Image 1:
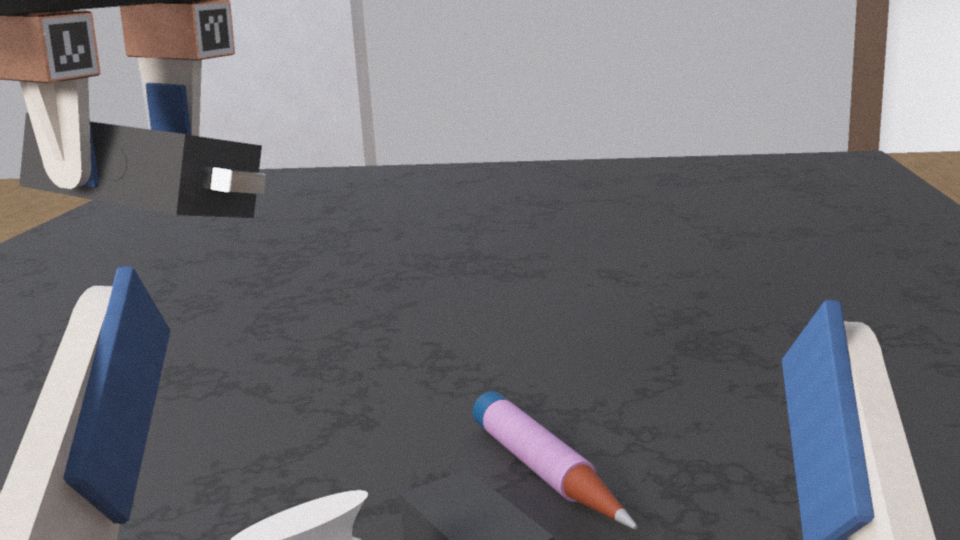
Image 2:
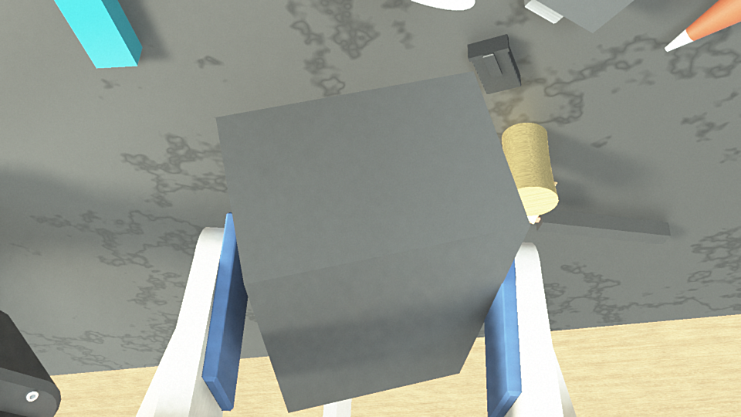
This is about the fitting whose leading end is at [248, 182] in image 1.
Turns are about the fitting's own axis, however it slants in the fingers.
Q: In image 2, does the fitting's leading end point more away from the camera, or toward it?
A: Away
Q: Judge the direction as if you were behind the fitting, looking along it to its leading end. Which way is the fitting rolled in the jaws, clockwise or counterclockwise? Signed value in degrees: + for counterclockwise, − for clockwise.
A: 16
